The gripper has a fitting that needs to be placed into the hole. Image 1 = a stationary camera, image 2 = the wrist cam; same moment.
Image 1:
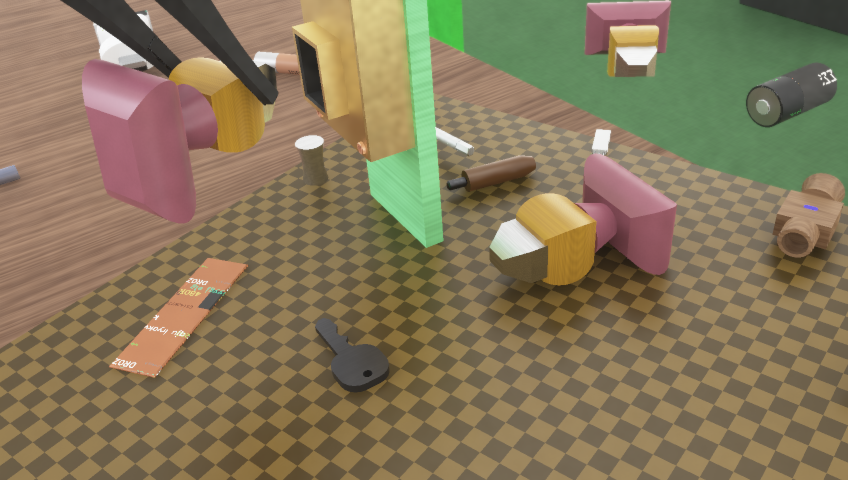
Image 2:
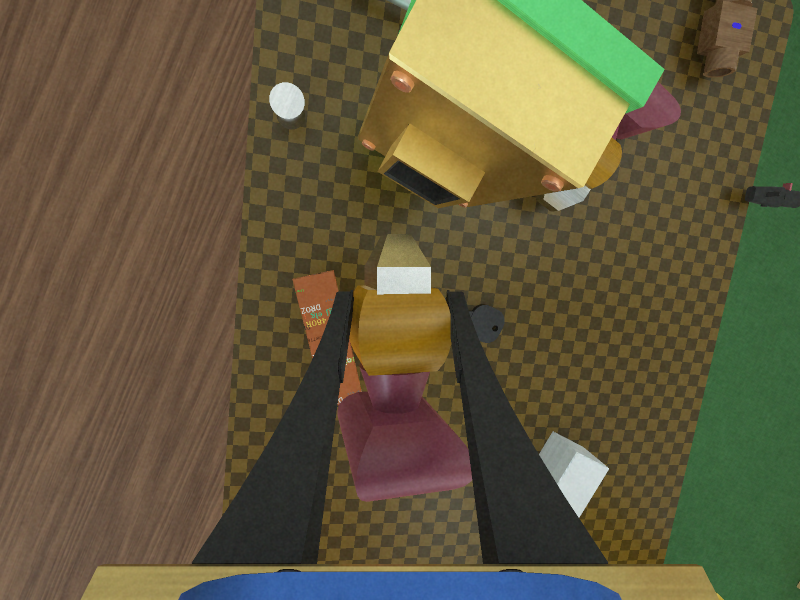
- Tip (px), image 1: [269, 78]
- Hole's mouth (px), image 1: [310, 73]
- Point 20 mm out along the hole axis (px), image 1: [268, 85]
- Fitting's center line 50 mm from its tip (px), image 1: [186, 120]
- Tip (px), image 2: [395, 235]
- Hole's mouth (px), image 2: [418, 185]
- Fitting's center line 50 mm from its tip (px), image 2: [395, 375]
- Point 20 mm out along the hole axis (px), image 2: [391, 235]
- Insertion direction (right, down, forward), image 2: [0.48, -0.88, -0.06]
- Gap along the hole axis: 19 mm
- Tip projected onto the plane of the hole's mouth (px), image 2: [422, 185]
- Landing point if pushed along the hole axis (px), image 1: [309, 67]
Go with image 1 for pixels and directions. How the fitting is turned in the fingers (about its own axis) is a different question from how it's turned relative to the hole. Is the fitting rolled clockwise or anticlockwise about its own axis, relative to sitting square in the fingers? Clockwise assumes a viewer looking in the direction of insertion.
Clockwise
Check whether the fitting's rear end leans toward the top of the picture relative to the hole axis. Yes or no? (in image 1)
No
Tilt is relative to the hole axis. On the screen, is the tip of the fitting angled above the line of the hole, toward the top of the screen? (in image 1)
Yes
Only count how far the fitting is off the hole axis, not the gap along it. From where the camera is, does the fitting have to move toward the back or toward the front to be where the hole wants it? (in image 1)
back
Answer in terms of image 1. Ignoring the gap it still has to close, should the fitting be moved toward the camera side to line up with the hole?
No
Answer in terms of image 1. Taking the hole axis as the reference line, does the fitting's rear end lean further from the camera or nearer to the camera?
Nearer
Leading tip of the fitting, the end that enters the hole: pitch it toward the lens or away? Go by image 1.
Toward the lens
